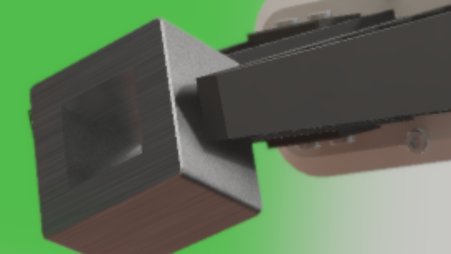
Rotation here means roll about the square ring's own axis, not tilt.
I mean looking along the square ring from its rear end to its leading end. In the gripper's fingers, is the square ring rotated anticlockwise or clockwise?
Clockwise
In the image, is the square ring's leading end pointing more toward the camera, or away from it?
Toward
